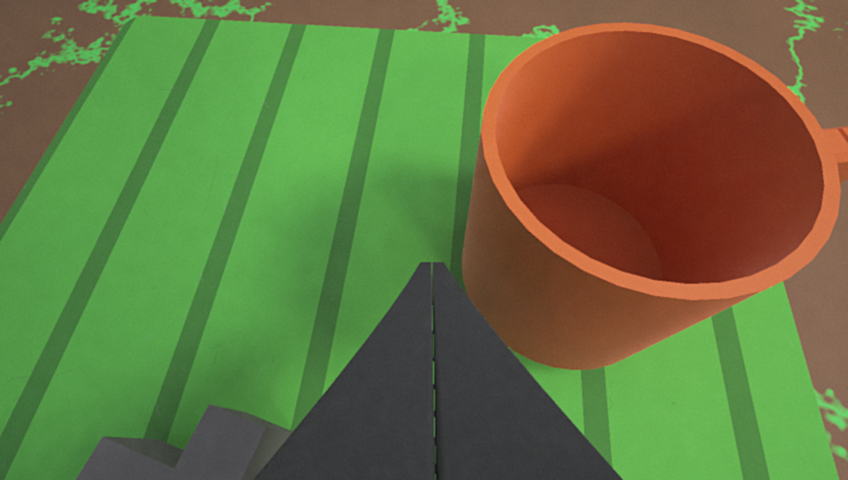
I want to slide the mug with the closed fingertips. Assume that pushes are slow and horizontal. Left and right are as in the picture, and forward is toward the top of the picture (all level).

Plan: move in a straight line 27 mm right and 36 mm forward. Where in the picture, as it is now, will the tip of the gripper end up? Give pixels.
(522, 168)

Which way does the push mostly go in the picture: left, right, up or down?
up

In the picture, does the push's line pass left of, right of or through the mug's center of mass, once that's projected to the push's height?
Left of it

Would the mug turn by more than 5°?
Yes

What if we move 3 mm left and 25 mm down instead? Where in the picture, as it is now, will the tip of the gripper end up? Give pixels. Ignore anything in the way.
(421, 314)

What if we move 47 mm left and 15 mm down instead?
(268, 304)

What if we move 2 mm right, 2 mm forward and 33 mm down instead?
(437, 315)

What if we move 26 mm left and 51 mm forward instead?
(348, 130)

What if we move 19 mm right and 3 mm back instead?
(506, 296)

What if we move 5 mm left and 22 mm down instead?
(415, 310)

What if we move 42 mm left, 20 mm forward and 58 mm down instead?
(326, 288)
